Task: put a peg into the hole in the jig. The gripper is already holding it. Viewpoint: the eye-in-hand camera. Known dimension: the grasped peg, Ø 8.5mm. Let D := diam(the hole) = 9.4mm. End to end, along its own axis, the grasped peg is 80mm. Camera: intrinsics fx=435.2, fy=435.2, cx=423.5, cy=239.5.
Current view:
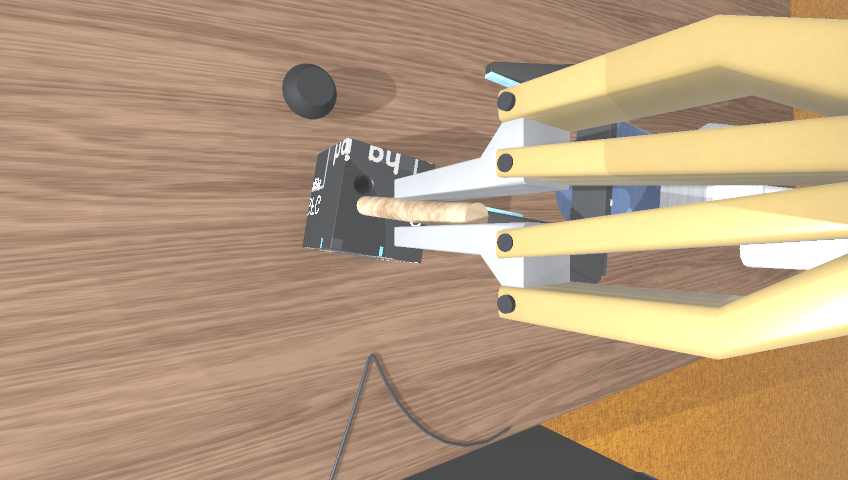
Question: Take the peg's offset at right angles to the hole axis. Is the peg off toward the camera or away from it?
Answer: toward
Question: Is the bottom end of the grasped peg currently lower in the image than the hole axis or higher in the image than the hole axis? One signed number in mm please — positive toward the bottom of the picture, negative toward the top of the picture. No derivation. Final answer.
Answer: +9.6
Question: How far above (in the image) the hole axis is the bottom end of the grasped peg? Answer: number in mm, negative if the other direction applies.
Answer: -9.6
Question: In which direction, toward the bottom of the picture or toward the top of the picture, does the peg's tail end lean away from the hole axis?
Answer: Down
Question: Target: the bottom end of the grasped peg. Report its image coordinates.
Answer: (365, 205)
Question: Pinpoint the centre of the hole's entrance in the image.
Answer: (363, 184)
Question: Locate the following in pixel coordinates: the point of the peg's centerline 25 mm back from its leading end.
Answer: (390, 208)
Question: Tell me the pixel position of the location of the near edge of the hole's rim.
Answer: (354, 186)
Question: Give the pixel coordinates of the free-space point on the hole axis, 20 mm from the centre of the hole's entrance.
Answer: (382, 179)
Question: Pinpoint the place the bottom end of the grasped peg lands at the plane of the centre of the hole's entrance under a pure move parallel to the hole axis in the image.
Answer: (355, 207)
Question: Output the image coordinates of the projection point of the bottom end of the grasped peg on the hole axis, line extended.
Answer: (374, 181)
